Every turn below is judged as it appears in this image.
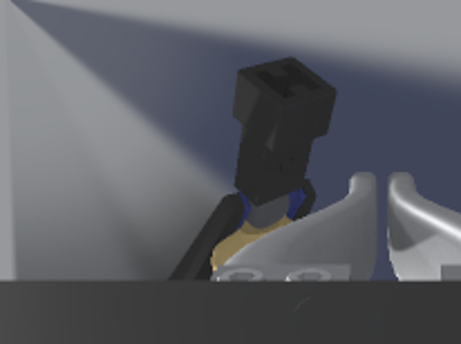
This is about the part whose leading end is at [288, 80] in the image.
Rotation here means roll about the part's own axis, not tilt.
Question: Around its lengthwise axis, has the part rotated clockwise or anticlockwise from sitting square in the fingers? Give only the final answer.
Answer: Anticlockwise
